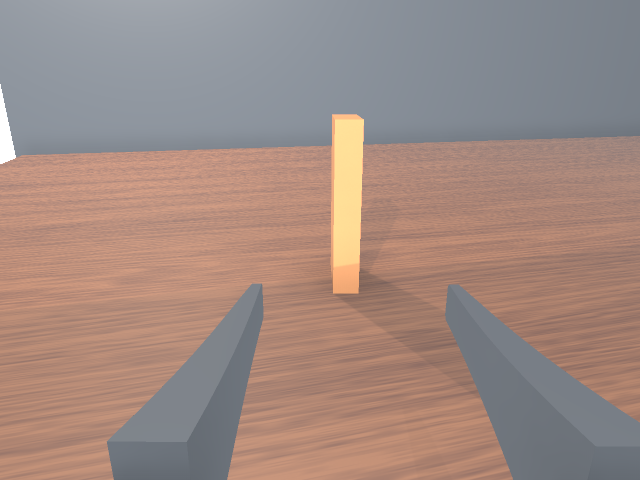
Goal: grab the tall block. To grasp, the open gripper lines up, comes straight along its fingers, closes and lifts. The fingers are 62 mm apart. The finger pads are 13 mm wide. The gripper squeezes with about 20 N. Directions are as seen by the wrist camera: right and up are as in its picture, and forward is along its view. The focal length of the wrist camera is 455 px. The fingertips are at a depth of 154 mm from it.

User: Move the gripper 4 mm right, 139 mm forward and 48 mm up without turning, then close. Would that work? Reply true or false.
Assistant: true
